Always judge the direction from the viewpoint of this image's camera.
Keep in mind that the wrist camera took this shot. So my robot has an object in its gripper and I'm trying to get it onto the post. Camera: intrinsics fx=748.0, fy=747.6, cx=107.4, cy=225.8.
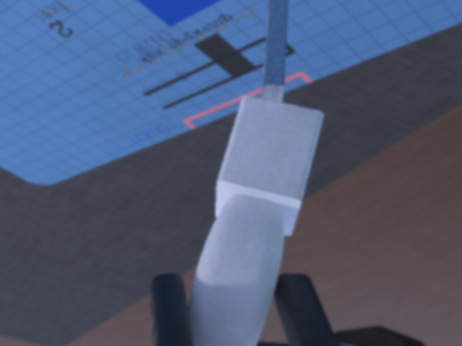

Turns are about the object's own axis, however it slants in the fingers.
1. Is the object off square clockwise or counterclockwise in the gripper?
counterclockwise
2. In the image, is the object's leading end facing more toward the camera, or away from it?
away
